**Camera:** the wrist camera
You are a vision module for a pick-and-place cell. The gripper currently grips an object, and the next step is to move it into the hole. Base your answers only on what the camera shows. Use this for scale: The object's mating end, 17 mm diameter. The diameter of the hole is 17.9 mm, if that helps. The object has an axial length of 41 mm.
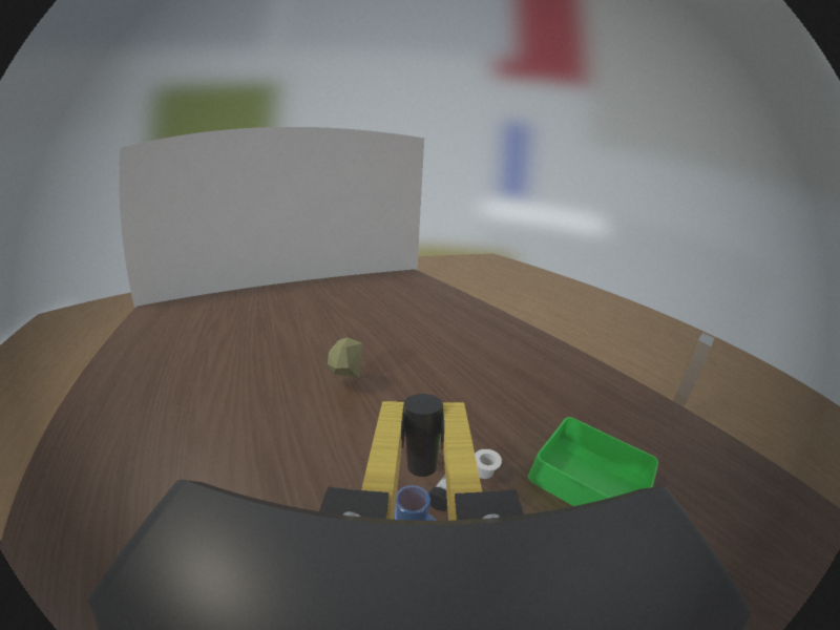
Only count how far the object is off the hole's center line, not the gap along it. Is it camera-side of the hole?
No.
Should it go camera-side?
Yes.
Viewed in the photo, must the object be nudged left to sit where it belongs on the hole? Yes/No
Yes
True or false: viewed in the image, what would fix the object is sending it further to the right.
False
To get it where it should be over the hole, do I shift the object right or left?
left
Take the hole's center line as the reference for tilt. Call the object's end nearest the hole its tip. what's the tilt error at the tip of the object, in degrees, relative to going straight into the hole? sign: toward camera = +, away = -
+6°
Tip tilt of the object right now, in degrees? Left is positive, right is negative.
-3°
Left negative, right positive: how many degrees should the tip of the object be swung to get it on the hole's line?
-3°
